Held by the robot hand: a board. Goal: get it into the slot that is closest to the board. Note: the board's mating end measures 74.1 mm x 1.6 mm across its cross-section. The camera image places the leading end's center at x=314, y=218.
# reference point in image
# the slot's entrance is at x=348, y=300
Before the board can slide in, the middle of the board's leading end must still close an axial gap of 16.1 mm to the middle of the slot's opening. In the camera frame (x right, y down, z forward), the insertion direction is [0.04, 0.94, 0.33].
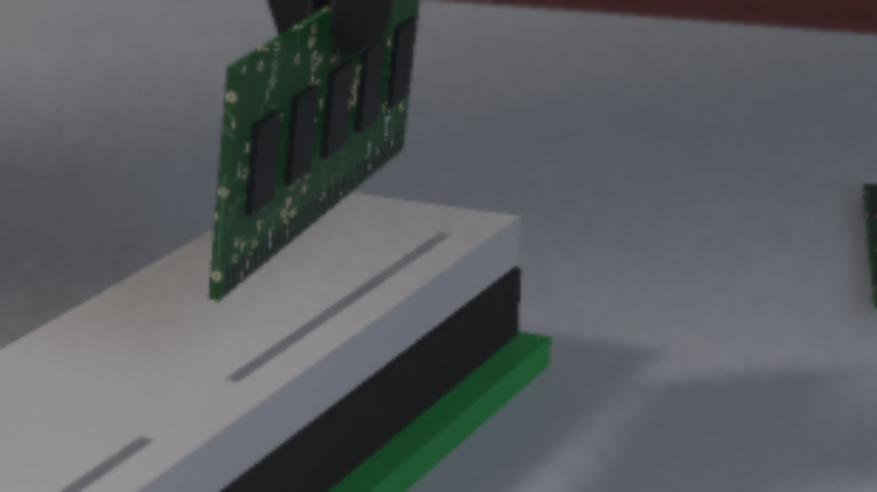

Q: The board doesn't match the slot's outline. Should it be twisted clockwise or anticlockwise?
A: clockwise
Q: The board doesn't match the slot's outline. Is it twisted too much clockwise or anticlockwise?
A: anticlockwise
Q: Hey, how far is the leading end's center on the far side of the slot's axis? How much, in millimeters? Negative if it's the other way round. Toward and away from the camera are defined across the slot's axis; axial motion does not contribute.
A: -11.1
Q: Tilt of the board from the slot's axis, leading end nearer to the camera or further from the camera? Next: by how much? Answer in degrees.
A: further, 2 deg
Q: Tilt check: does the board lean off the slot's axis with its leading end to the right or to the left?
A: left
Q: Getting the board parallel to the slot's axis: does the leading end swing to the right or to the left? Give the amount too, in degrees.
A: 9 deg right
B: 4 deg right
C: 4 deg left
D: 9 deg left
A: B
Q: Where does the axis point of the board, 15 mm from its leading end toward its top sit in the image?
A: x=324, y=116
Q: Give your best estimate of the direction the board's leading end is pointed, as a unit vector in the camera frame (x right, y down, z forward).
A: [-0.02, 0.93, 0.38]
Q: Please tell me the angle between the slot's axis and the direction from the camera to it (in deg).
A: 71 deg
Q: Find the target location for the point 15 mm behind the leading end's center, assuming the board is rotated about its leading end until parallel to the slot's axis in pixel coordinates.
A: x=316, y=115
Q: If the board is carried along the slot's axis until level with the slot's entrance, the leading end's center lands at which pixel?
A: x=312, y=325
